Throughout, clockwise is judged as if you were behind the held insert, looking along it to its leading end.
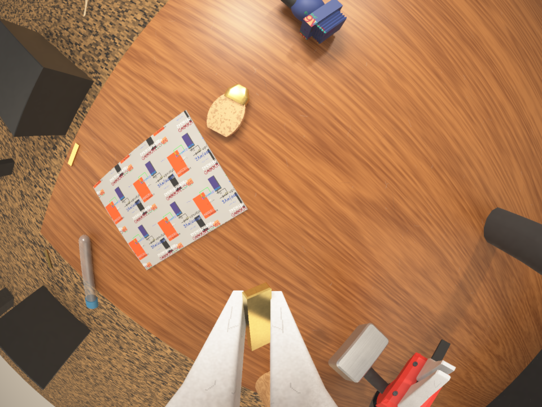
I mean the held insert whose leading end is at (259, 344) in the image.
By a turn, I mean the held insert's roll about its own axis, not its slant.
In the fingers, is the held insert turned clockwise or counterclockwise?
Counterclockwise
